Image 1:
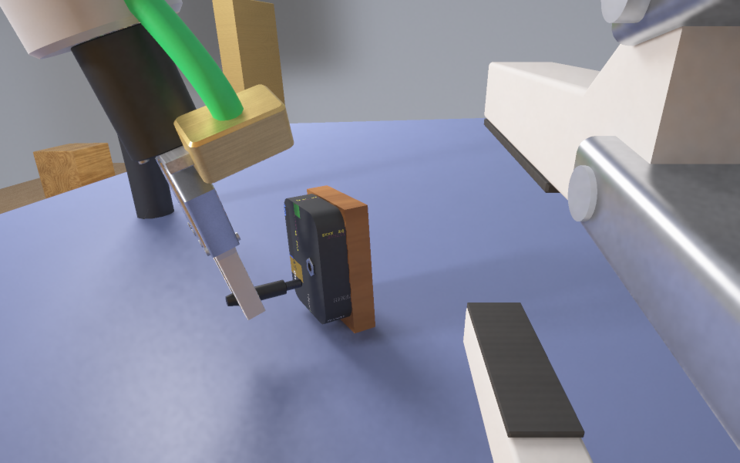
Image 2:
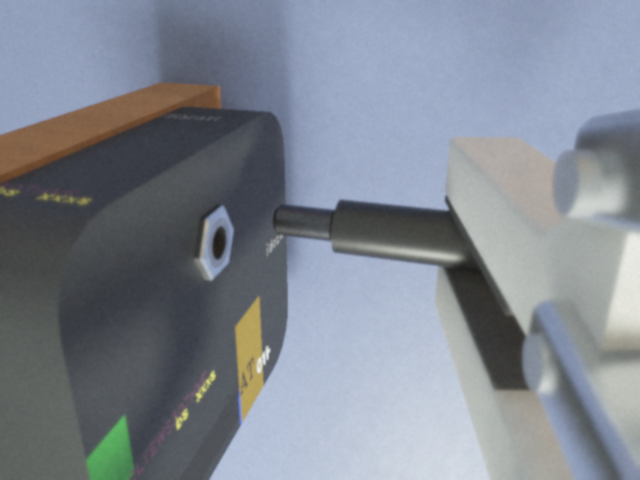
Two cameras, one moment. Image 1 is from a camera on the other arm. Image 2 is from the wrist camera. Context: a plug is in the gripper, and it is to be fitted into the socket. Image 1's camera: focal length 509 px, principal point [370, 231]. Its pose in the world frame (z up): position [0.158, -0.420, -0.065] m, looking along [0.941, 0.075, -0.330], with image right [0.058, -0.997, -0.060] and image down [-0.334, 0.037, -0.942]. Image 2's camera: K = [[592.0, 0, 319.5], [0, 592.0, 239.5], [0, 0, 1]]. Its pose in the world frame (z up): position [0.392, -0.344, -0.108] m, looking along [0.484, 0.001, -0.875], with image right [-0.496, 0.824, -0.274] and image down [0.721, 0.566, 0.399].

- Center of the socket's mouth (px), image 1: [309, 267]
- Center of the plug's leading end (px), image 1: [301, 282]
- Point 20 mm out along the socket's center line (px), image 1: [279, 274]
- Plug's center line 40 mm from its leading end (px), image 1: [237, 298]
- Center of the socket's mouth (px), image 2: [219, 243]
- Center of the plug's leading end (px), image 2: [276, 219]
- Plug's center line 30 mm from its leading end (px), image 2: [453, 239]
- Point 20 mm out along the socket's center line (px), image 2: [336, 257]
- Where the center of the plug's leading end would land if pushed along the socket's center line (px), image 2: [237, 214]
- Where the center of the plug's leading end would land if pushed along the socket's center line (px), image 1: [312, 279]
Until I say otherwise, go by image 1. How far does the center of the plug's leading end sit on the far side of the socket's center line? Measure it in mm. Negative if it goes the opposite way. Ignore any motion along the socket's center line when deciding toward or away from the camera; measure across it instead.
+1.5
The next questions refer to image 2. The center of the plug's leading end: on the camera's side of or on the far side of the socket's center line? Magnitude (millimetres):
Far side, 6.4 mm
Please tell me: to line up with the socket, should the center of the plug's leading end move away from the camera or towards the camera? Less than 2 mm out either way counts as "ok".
Towards
